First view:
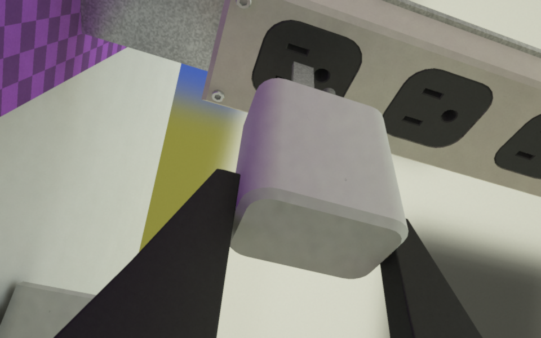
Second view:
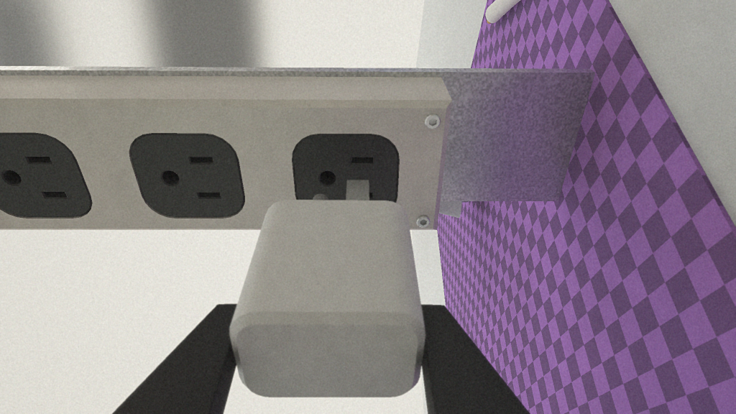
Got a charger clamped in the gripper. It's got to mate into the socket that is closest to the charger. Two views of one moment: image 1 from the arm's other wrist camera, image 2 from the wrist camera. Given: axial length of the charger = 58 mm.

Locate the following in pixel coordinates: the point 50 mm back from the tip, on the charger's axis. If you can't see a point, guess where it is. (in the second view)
(330, 331)
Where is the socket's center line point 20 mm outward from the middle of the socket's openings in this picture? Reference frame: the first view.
(305, 106)
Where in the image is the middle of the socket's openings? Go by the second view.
(346, 178)
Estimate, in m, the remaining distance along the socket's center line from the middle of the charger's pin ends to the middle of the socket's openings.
0.011 m
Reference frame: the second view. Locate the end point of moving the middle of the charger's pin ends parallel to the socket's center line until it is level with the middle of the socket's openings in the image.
(342, 181)
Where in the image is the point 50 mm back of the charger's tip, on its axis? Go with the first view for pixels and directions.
(313, 214)
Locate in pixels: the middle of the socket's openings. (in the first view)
(305, 70)
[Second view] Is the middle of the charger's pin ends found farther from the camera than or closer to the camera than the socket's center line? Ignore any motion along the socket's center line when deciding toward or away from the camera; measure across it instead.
farther
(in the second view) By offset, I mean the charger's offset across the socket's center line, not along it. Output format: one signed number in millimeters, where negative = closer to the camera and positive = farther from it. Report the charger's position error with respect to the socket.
1
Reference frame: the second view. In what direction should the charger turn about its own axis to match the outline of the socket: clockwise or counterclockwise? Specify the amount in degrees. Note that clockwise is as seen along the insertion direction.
counterclockwise, 1°
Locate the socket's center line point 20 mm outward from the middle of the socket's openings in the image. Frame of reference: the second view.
(344, 214)
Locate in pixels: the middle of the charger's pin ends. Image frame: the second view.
(340, 199)
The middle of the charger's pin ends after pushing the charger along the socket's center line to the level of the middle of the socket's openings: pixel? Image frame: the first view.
(310, 69)
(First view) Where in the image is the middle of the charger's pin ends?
(310, 87)
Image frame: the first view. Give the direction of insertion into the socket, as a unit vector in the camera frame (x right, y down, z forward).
[0.06, -0.72, 0.69]
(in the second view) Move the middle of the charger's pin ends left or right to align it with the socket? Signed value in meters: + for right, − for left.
0.001
